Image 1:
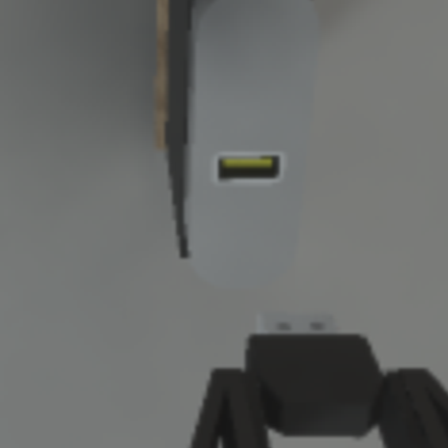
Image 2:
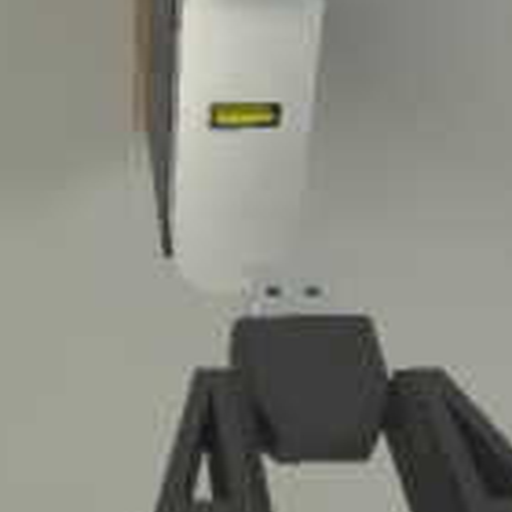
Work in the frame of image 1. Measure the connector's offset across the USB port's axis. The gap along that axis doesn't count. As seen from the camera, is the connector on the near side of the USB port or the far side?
far
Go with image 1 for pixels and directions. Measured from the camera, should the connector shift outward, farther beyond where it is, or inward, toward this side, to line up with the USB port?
Inward
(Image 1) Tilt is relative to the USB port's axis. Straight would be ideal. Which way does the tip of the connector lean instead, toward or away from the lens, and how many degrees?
Away from the lens, 10°
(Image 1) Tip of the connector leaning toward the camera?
No
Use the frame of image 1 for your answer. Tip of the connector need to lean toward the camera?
Yes
